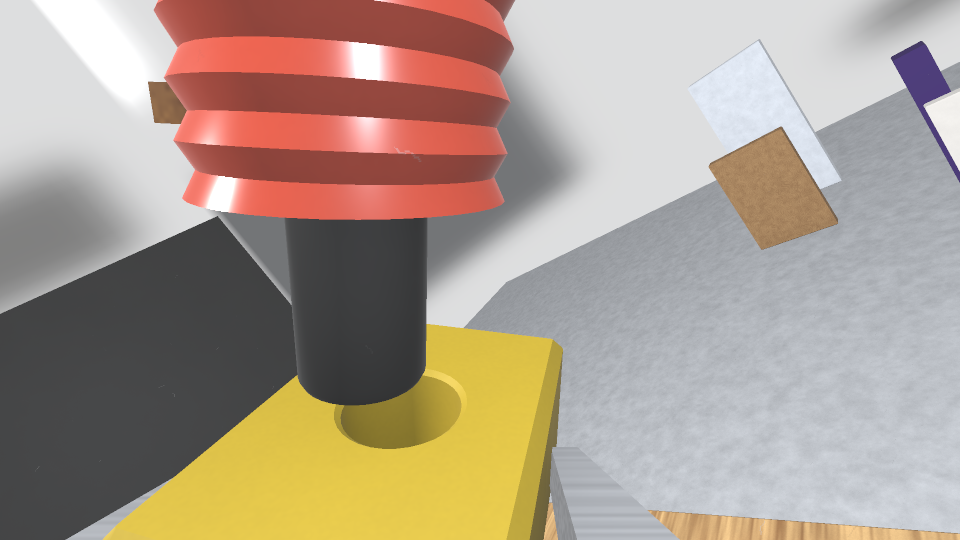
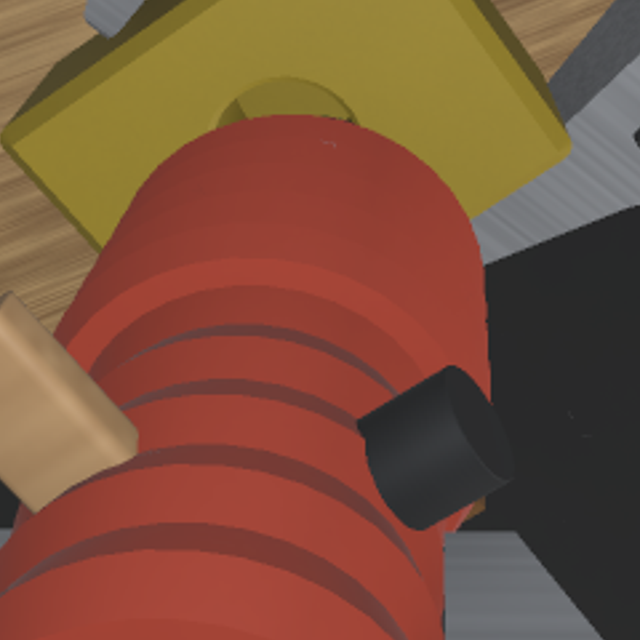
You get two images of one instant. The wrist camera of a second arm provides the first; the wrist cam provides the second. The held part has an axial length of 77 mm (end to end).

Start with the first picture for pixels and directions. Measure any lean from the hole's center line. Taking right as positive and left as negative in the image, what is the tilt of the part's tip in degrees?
-3°
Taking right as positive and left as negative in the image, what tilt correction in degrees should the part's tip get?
3°
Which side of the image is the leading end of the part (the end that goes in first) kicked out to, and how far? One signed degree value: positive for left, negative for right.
3°
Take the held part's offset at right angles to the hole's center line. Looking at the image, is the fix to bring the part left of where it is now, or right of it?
The fix is to bring it right.
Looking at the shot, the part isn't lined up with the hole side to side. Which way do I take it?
Right
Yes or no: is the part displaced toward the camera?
Yes
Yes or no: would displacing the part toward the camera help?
No
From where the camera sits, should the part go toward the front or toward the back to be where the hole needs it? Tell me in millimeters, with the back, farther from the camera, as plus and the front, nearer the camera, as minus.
+1.2 mm
